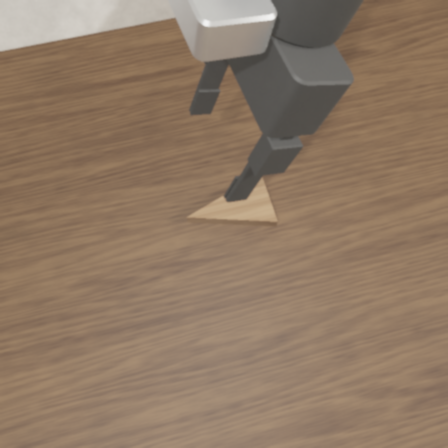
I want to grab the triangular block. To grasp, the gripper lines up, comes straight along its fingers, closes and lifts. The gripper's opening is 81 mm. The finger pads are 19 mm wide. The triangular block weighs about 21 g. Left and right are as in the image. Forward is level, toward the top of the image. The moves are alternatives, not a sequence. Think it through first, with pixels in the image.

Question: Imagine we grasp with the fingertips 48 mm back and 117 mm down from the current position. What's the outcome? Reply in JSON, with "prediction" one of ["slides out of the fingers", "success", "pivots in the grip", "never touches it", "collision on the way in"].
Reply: Open fingertips: (206, 221) and (232, 292)
Their height above the table: 2 mm
Way in: a finger hits the triangular block at (217, 211).
Answer: {"prediction": "collision on the way in"}

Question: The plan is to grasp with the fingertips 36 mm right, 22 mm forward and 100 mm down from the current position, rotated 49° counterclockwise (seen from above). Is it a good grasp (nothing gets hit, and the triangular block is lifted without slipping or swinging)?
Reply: Open fingertips: (217, 175) and (290, 200)
Their height above the table: 18 mm
Way in: clear.
Between the pads: nothing. They close 2 mm short of it.
Answer: No.
